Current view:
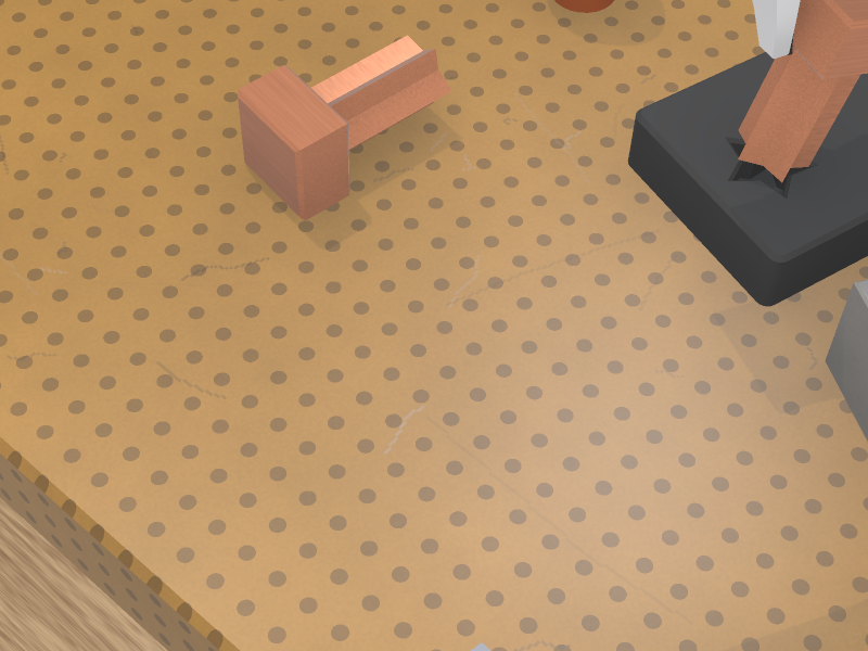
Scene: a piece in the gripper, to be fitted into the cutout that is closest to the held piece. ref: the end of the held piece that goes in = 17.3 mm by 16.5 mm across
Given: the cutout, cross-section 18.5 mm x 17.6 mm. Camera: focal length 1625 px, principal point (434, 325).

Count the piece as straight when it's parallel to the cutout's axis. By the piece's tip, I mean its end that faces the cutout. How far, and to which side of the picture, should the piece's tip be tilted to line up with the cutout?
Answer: 11° to the right
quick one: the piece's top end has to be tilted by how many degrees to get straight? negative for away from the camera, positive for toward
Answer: +11°
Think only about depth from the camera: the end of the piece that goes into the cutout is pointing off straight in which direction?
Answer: Toward the camera
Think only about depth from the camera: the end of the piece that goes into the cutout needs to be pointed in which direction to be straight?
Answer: Away from the camera
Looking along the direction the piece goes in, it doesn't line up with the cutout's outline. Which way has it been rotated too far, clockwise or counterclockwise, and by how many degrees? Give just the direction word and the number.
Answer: clockwise 6
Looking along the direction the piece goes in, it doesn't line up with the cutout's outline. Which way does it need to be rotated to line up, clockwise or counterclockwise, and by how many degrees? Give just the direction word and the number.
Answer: counterclockwise 6
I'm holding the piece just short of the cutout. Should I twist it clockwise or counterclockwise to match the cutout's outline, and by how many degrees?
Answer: Counterclockwise, 6 degrees.
